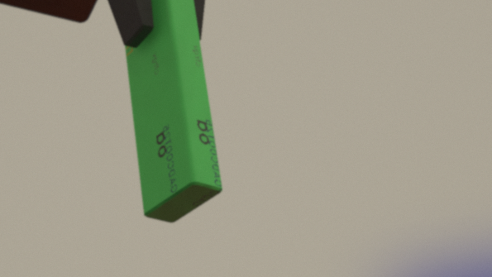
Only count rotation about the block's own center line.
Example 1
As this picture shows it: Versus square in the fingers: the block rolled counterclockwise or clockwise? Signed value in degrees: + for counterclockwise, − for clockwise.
-8

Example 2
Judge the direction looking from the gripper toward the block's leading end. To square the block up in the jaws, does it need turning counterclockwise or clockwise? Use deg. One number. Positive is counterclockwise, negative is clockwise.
-8

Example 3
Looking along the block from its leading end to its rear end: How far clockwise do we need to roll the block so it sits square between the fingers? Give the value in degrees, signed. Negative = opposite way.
-8

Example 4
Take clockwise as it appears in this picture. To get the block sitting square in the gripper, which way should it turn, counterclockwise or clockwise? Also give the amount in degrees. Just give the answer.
Counterclockwise, 8 degrees
